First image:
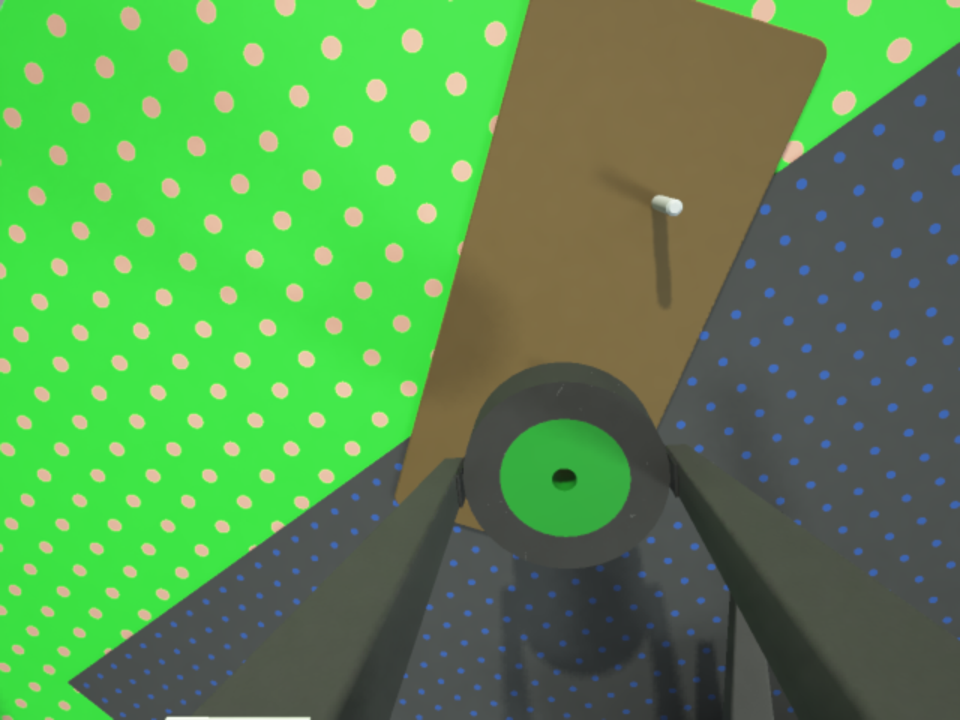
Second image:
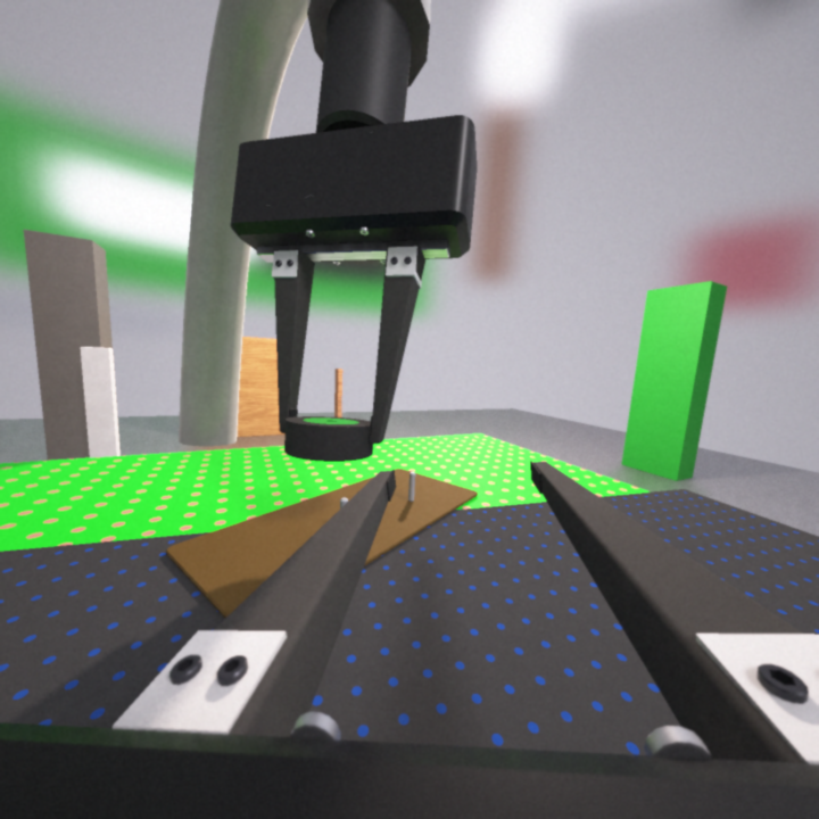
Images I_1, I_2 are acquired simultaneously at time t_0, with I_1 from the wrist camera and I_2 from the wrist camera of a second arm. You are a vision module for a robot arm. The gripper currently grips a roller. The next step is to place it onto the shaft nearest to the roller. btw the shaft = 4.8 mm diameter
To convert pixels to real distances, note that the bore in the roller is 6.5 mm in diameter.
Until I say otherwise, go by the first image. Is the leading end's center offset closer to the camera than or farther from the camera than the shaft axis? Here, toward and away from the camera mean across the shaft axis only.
closer
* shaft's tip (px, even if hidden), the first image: [592, 412]
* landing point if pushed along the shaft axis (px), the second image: [329, 494]
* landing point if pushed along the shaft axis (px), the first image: [558, 408]
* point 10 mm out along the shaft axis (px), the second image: [344, 483]
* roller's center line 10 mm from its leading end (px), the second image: [330, 436]
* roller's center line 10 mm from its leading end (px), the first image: [563, 463]
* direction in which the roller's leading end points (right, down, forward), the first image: [0.11, -0.26, 0.96]
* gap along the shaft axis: 27.6 mm
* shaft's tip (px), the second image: [344, 498]
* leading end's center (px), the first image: [561, 448]
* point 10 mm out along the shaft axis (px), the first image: [595, 425]
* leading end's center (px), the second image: [329, 452]

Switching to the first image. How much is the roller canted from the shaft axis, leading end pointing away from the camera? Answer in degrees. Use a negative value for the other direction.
5
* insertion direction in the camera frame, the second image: [-0.05, 0.99, 0.14]

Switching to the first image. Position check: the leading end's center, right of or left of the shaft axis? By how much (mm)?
11.2 mm left

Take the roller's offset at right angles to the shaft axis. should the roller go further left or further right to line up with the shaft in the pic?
further right

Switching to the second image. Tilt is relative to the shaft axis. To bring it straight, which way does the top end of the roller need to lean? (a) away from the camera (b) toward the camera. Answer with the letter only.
b

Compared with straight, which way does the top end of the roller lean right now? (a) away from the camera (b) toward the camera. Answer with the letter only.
a
